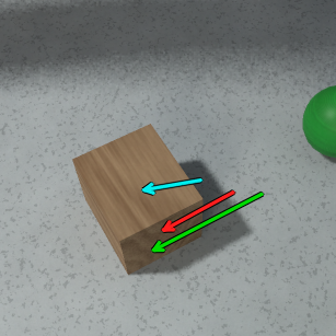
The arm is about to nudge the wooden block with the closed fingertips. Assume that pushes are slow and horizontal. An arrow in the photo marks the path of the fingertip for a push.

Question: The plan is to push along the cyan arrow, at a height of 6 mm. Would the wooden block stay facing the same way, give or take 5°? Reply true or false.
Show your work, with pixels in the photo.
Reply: The push goes from (200, 180) to (144, 189).
In the photo, it goes mostly left.
The center of mass is at (139, 199). Projected to the push's height, it's at (141, 213).
The push's line passes above the center of mass.
Pushing left, above the center of mass, turns it counterclockwise.
Answer: false
